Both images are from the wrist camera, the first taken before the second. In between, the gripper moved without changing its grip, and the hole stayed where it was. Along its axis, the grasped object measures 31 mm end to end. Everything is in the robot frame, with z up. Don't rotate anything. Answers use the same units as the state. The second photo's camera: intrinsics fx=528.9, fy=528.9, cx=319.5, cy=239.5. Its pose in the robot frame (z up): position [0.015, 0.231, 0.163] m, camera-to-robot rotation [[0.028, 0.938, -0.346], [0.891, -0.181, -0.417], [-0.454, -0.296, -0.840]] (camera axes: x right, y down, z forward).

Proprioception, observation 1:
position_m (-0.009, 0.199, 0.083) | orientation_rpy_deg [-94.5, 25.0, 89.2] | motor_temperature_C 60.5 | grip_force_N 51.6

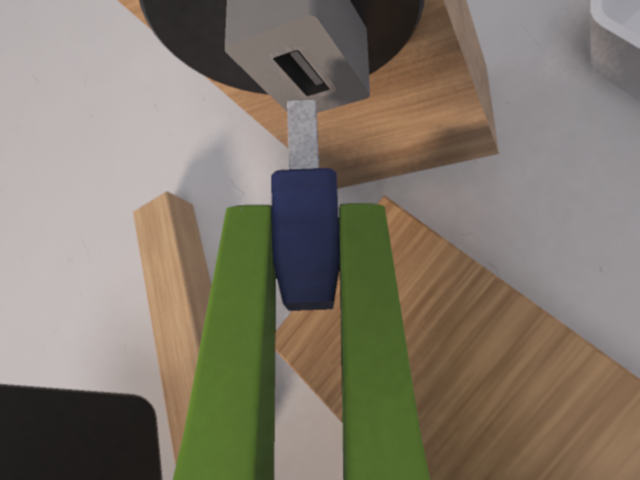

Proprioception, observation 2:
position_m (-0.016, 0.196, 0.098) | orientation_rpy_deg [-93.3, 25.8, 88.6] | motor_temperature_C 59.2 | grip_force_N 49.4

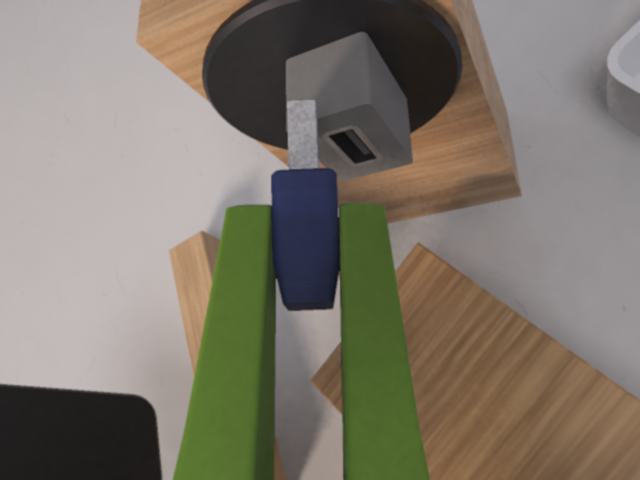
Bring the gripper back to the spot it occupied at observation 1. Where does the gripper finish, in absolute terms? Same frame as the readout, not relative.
(-0.009, 0.199, 0.083)
